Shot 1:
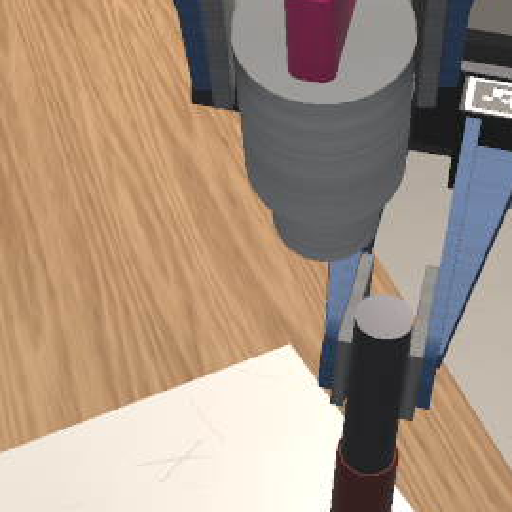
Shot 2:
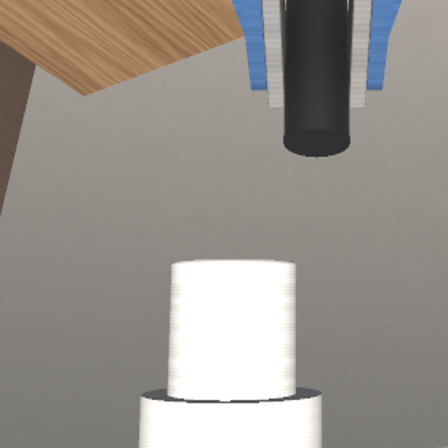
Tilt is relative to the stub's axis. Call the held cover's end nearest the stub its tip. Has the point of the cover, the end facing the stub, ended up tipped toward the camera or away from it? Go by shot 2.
Toward the camera
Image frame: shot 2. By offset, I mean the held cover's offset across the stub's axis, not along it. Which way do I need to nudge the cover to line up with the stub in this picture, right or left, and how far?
Right, 11 mm
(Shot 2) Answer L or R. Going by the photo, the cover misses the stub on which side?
L
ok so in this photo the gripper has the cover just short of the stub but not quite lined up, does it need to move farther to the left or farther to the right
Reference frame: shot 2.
farther to the right
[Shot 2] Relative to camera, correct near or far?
Far
